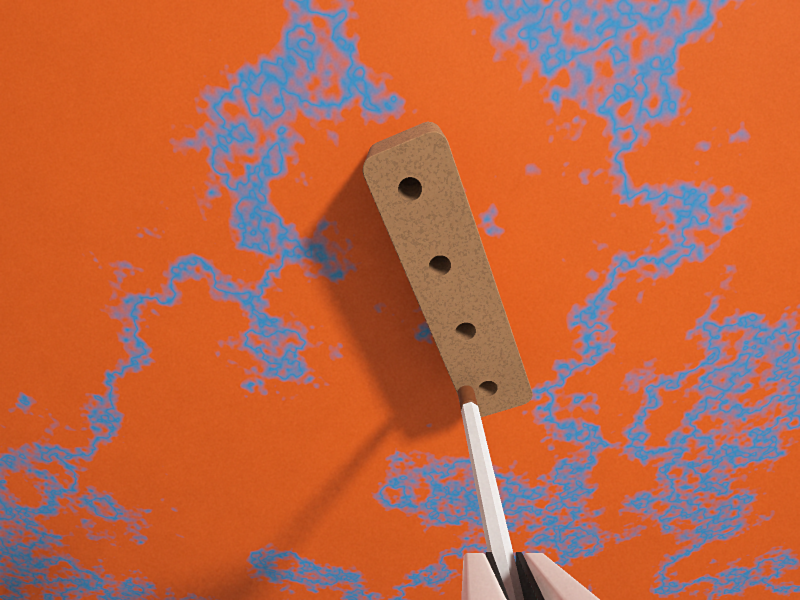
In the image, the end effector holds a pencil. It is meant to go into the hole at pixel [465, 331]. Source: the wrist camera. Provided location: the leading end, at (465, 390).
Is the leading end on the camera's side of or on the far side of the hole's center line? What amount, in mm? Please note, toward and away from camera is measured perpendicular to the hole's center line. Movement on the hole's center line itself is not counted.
far side, 26.9 mm
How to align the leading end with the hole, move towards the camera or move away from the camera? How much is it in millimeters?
towards, 26.9 mm
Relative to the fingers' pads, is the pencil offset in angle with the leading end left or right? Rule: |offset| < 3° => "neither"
neither
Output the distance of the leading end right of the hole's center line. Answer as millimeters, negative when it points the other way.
-5.3
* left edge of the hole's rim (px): (455, 333)
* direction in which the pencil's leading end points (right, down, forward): [-0.01, -0.45, 0.89]
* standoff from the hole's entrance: 3.1 mm
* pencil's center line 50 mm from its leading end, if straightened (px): (484, 486)
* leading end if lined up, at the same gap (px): (466, 335)
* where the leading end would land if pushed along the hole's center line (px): (464, 386)
